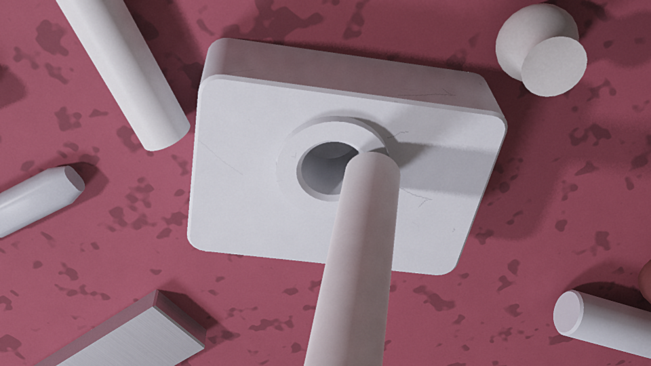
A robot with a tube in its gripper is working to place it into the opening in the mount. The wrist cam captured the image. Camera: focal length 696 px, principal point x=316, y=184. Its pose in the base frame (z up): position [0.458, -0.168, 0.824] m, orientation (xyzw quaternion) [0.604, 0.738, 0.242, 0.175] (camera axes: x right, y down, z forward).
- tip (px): x=372, y=175
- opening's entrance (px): x=333, y=171
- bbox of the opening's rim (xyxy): [301, 144, 365, 197]
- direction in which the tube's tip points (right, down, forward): [0.15, -0.58, 0.80]
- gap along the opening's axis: 4 mm
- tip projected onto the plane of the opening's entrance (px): x=371, y=168

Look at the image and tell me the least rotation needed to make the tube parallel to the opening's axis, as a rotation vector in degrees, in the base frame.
[-10, -3, 0]

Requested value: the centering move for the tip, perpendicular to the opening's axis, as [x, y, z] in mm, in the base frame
[3.1, -10.7, 0.0]

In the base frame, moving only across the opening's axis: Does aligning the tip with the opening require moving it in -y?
yes

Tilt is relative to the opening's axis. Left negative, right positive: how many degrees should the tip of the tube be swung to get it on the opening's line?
-11°

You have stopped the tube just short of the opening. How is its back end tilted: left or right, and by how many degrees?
Left, 11°

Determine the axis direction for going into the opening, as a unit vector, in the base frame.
[0.00, 0.00, -1.00]
